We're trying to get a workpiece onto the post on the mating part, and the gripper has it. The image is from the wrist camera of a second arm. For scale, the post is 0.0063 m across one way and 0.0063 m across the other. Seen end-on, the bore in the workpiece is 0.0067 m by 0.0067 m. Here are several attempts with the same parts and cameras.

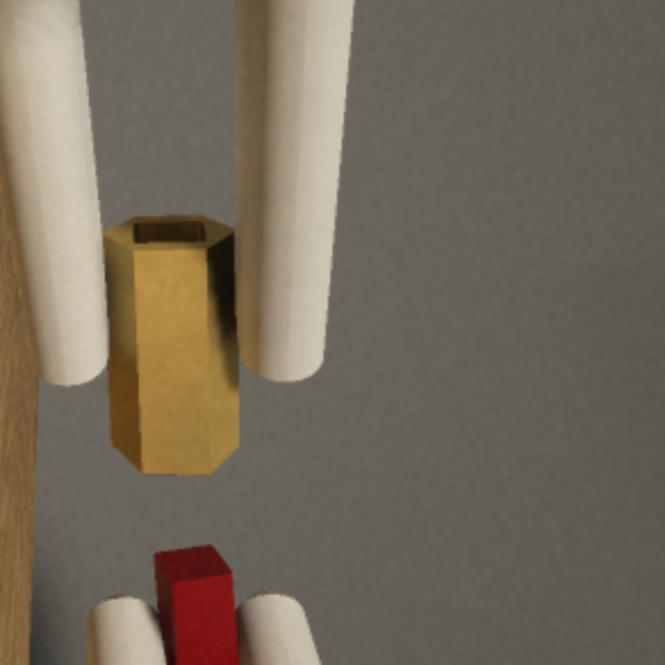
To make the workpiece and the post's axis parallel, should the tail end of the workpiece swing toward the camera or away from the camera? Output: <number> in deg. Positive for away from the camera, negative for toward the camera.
+9
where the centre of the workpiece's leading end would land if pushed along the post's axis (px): (182,550)

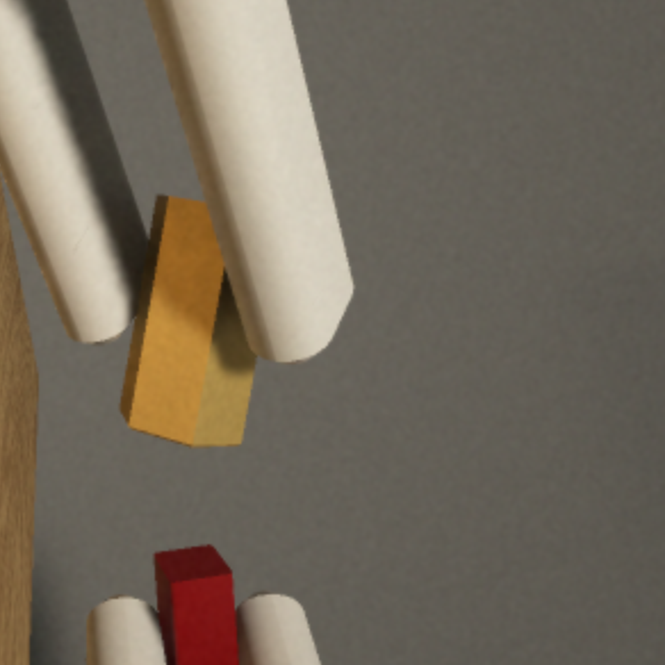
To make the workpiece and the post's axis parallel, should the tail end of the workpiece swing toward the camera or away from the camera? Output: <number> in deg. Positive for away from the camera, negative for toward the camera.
-6
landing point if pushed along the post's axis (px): (187,555)

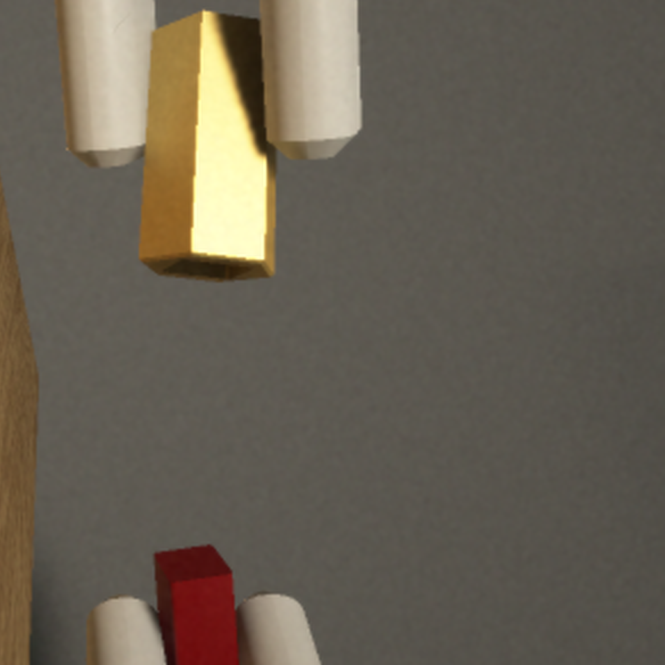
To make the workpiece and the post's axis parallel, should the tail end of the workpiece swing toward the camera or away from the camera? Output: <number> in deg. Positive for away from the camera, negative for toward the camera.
-21
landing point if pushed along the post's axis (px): (228,584)

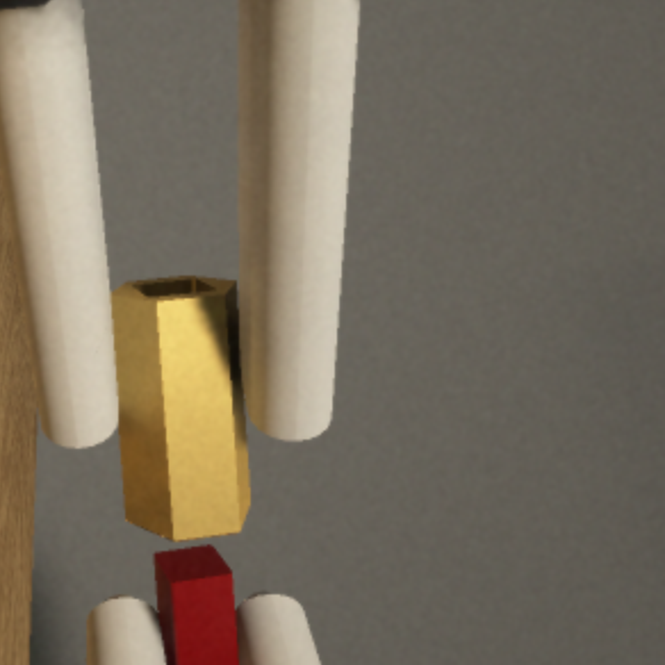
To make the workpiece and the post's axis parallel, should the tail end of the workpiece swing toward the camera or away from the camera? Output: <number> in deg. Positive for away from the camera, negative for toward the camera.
0
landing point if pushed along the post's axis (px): (192,563)

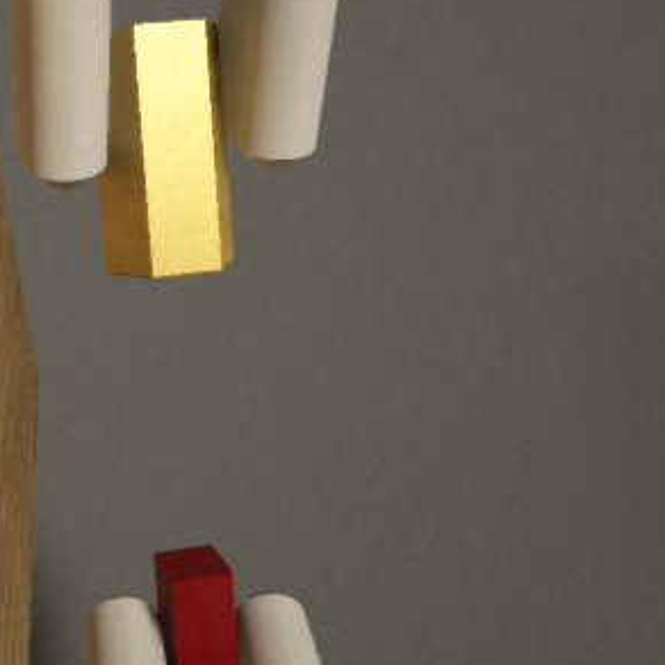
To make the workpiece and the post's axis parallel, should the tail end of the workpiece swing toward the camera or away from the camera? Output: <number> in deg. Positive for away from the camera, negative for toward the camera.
0
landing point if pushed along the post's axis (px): (191,562)
